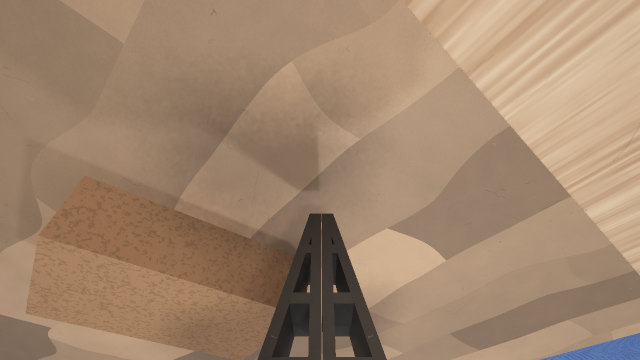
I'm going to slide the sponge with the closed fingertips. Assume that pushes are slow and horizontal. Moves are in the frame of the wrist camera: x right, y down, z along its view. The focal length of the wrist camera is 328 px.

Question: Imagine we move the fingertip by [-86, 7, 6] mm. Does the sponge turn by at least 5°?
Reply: Yes.
